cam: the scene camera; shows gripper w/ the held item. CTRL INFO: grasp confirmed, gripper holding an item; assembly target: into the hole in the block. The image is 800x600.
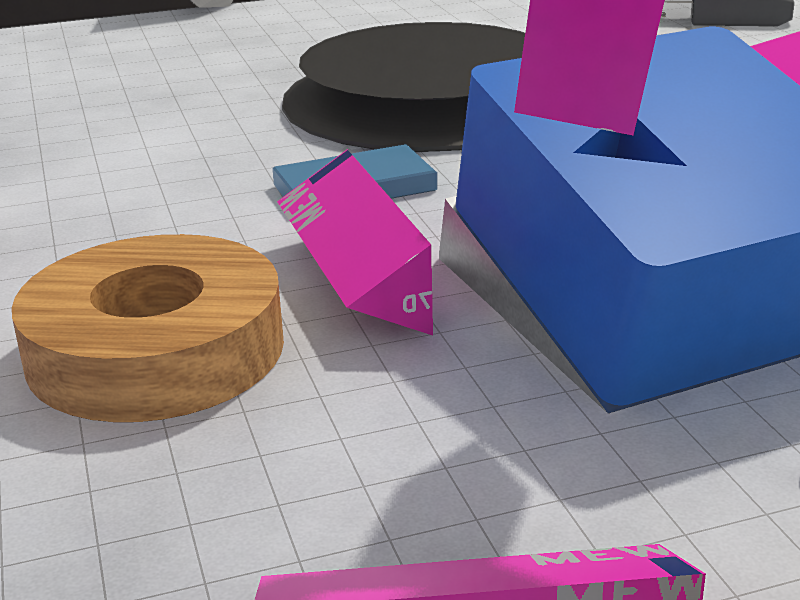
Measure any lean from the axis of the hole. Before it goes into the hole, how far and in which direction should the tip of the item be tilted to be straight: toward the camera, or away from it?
3.6° toward the camera
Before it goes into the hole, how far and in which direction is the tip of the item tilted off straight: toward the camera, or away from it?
3.6° away from the camera
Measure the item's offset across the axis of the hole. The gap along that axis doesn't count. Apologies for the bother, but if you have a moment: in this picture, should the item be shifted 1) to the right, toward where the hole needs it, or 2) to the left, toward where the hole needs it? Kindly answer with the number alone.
1
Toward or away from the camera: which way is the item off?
Toward the camera
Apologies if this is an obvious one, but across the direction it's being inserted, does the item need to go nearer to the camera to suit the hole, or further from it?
further
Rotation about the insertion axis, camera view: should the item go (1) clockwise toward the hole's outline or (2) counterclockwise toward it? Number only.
2
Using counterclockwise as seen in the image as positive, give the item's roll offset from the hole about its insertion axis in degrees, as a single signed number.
-8.3
